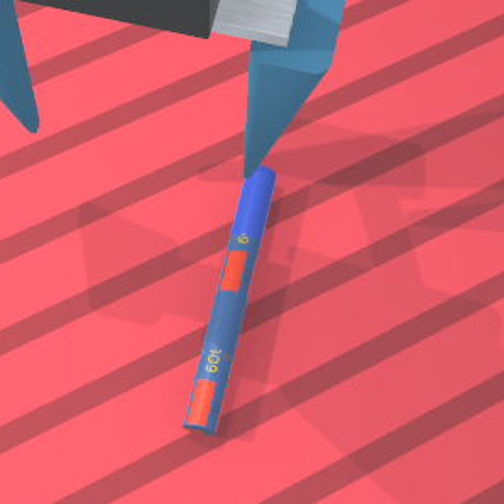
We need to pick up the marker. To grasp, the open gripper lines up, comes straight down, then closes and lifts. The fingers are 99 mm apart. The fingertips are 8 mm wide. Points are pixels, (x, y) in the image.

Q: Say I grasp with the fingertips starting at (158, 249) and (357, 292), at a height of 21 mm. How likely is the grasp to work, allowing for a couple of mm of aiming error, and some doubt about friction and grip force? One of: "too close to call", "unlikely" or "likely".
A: unlikely
